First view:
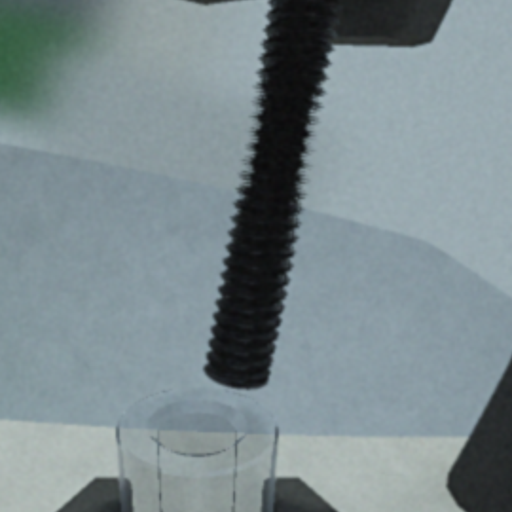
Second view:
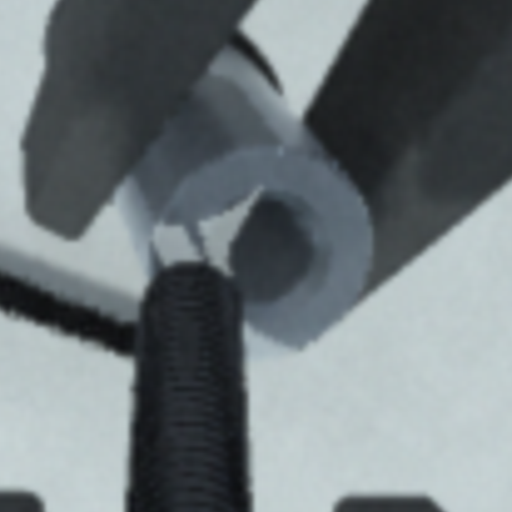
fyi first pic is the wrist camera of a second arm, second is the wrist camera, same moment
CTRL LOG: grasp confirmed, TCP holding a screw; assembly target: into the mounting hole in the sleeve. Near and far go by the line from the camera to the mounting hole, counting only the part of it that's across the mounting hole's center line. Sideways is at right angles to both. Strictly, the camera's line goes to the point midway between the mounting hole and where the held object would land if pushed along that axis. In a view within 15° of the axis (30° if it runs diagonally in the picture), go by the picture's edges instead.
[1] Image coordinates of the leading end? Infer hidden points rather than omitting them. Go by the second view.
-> (190, 305)
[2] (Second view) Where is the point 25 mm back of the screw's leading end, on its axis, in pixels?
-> (189, 466)
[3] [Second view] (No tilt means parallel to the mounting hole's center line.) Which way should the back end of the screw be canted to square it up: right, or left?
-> It should be canted right.
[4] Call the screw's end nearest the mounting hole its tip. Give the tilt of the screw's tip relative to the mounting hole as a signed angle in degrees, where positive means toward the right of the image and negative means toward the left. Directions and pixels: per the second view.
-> +10°
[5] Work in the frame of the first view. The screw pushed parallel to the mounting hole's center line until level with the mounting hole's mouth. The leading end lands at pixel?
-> (234, 401)
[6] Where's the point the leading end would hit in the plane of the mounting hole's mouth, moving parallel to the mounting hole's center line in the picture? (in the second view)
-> (183, 288)
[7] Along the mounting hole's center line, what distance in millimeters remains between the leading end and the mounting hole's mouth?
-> 3.3 mm
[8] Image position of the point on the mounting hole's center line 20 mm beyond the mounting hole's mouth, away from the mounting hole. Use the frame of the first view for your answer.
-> (197, 250)
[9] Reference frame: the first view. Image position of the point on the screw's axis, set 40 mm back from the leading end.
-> (301, 24)
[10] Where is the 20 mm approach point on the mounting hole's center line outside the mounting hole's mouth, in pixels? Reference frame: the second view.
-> (330, 366)
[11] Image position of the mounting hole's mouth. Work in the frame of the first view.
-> (197, 425)
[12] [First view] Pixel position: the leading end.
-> (235, 377)
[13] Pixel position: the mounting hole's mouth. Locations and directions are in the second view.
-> (263, 257)
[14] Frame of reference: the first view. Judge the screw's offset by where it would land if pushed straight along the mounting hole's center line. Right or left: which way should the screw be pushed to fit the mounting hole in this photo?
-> It should be pushed to the left.
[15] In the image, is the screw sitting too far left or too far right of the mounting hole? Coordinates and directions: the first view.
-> Right
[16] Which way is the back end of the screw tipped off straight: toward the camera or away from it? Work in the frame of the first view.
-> The back end is tipped away from the camera.
